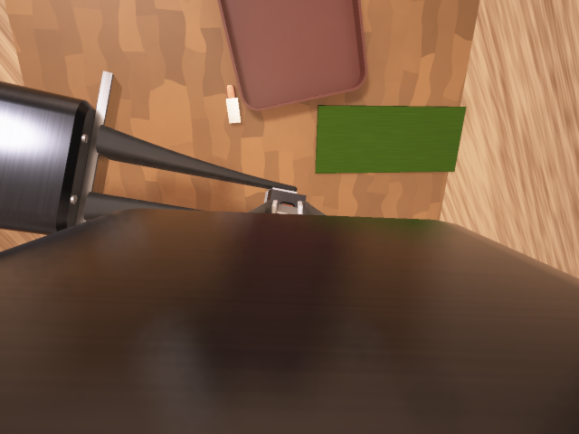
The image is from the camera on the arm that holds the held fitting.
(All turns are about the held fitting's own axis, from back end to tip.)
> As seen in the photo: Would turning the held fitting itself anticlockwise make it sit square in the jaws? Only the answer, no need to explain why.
Yes
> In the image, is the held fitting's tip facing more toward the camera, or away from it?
Away
